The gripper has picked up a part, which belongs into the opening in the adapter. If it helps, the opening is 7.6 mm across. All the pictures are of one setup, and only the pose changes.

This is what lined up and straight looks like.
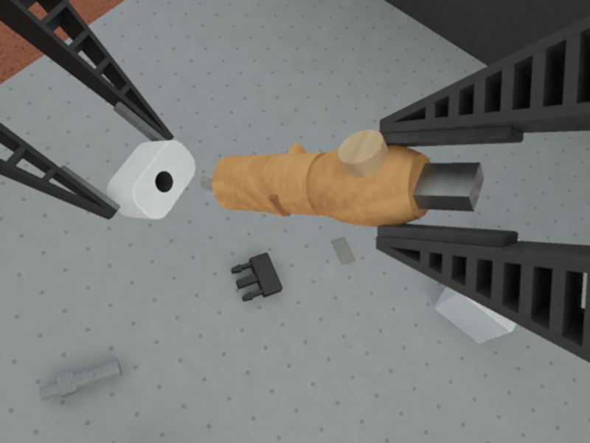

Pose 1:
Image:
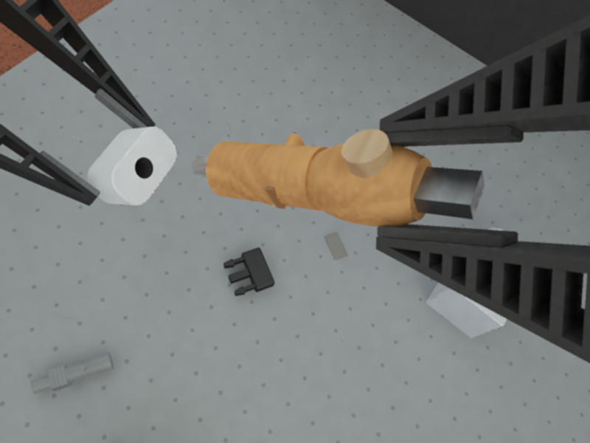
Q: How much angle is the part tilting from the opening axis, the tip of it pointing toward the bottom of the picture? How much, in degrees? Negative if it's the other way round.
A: -5
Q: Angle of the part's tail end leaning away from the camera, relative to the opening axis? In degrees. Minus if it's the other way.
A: 3
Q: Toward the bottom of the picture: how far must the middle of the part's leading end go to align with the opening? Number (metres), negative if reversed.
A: 0.0002
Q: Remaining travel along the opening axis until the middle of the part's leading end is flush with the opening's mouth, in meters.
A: 0.0296 m

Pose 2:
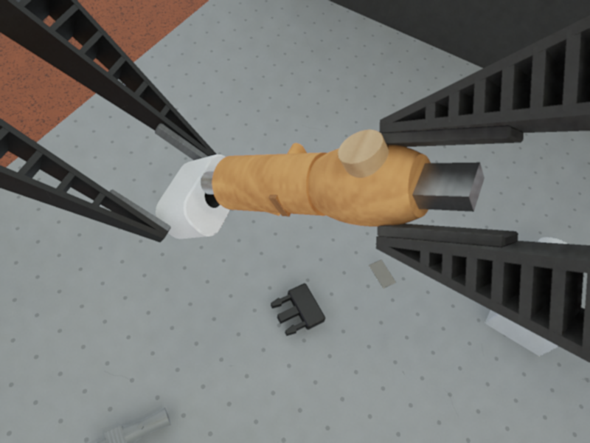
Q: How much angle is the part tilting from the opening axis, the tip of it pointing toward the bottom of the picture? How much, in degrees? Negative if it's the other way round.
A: -8
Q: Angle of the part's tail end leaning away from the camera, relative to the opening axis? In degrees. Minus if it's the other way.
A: 1
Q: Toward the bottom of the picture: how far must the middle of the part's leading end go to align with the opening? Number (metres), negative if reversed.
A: 0.0048
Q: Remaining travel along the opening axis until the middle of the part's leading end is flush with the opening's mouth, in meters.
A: 0.0060 m

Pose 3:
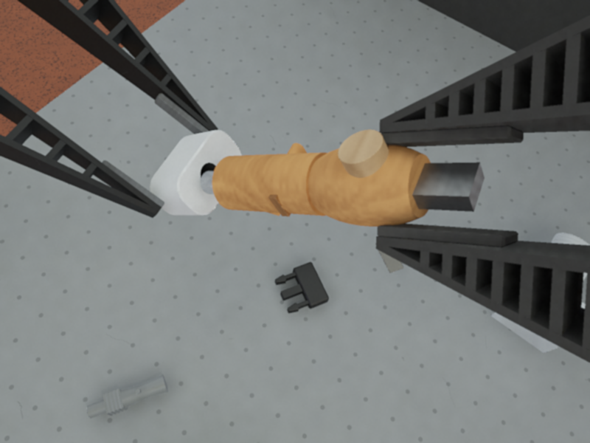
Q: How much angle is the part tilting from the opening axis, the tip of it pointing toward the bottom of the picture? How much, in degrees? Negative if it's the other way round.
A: -4
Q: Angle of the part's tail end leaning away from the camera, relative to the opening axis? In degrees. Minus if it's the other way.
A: 4
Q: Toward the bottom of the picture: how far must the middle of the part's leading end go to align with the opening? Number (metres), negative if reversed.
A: -0.0025
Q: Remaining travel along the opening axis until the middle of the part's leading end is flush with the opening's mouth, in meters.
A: 0.0016 m

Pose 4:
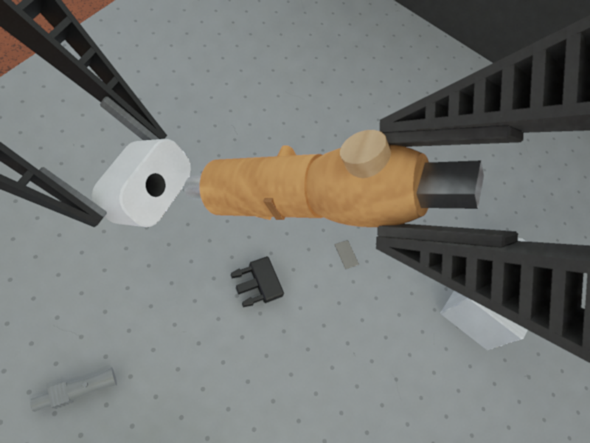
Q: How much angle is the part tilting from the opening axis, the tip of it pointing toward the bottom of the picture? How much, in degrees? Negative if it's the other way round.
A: 2
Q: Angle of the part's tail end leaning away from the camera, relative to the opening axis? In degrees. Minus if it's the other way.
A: 6
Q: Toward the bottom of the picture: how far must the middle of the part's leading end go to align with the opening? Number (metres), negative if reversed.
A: -0.0005
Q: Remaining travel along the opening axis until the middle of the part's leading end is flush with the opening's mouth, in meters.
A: 0.0118 m

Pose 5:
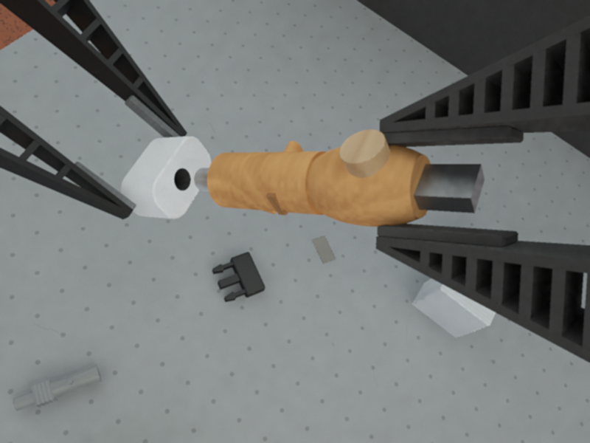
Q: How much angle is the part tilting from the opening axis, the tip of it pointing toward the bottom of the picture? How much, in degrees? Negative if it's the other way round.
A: -1
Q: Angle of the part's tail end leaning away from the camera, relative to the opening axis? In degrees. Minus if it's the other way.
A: -3
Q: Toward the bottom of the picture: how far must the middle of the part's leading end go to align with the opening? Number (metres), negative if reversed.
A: 0.0002
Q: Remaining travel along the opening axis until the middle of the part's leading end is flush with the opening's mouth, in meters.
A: 0.0125 m

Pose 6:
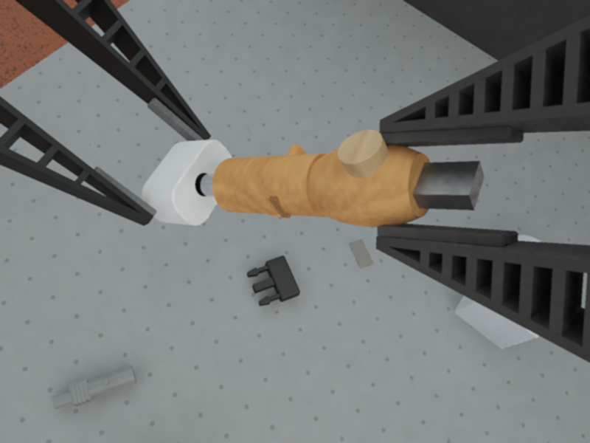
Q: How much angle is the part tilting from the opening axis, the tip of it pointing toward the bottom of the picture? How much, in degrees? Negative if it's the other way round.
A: 1
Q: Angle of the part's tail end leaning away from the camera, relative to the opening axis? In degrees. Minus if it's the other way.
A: 0
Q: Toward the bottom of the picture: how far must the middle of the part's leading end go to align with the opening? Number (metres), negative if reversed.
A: -0.0002
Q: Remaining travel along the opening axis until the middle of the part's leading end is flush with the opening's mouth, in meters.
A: 0.0023 m

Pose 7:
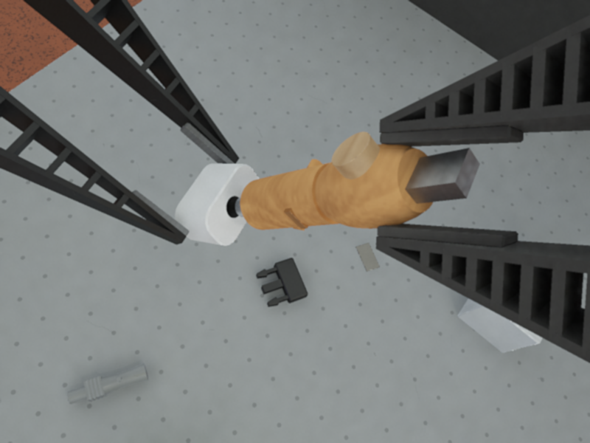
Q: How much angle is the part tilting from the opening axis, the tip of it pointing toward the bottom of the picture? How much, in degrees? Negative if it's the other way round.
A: 8
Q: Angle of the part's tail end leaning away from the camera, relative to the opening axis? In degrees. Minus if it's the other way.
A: -13
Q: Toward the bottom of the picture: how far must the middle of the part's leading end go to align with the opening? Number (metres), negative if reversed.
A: 0.0003
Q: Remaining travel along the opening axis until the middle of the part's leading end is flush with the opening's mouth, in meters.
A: 0.0026 m
